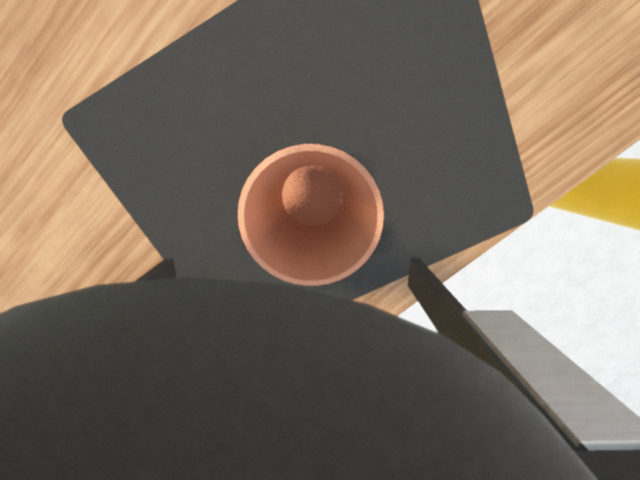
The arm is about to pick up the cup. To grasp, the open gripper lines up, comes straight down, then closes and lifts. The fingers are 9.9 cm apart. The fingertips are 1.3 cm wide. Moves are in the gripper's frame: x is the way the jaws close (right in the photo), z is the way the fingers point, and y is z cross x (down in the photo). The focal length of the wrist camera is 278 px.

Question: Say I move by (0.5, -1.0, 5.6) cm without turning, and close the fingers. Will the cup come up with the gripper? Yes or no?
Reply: Yes

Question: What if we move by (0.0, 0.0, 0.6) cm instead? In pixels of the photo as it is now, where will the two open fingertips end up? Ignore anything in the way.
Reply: (182, 267) and (404, 266)

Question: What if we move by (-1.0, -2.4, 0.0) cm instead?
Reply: (141, 217) and (390, 216)
